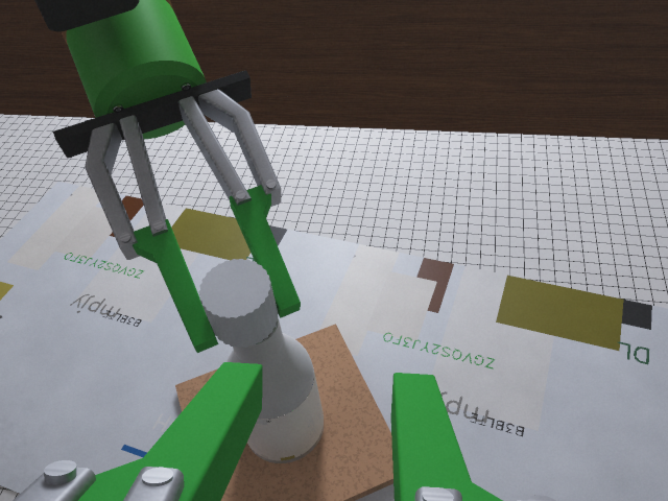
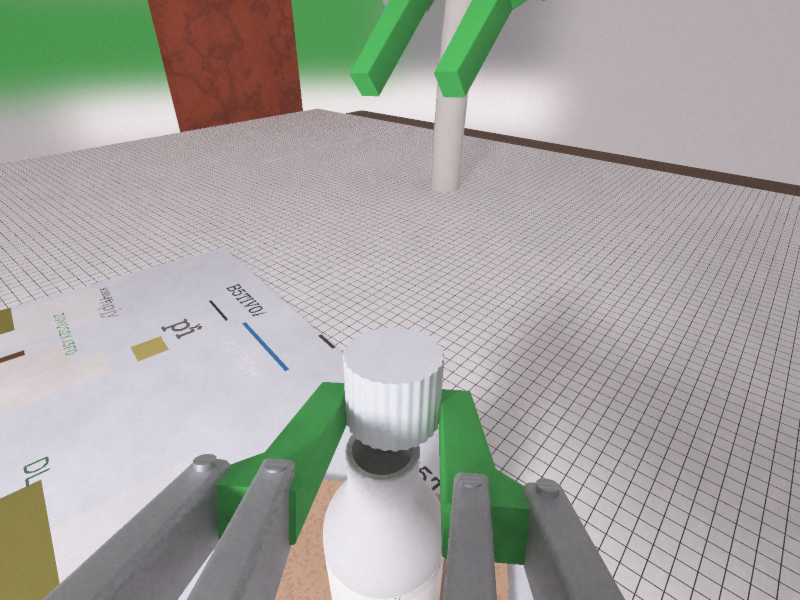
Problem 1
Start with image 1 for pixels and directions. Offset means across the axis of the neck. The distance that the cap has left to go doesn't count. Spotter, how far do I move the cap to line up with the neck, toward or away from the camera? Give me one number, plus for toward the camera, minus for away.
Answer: -4 mm
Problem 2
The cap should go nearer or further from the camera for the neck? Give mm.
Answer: Further, 4 mm.
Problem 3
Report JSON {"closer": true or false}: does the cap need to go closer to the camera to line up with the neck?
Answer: {"closer": false}
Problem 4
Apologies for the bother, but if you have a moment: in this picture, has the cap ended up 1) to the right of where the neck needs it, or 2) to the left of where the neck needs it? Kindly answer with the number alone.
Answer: 2
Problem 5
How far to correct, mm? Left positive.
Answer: -3 mm
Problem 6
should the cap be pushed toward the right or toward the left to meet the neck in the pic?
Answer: toward the right
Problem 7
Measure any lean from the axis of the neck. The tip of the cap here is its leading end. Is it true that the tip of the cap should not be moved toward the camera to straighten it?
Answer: No
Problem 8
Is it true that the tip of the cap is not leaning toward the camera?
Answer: Yes
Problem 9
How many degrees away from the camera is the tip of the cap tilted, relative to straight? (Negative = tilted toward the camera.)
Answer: 5.5°
